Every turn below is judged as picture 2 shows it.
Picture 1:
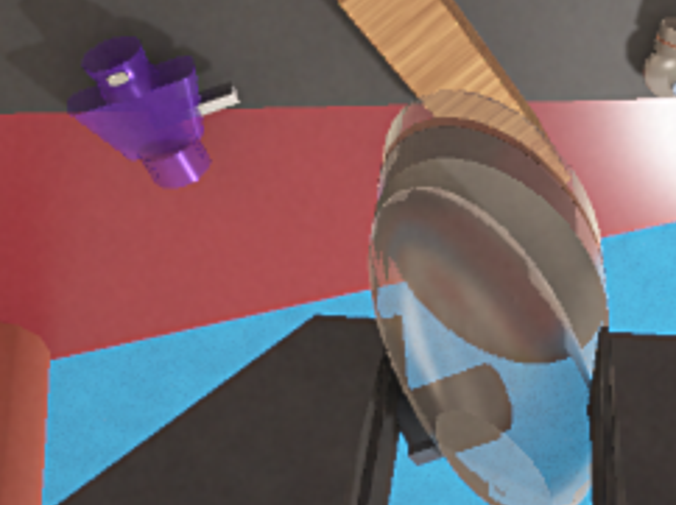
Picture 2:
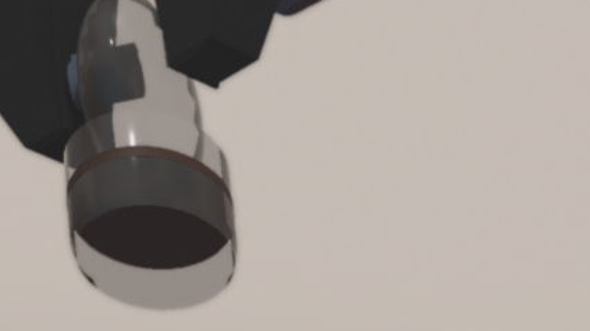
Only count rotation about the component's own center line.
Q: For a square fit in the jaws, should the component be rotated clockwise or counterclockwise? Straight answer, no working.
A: counterclockwise
